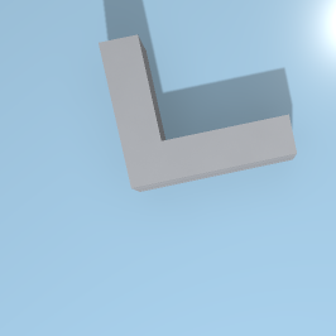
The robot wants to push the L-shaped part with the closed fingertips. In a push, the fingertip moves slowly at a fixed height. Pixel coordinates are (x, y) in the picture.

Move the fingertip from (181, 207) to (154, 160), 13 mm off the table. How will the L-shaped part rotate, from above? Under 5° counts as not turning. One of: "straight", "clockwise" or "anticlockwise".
clockwise
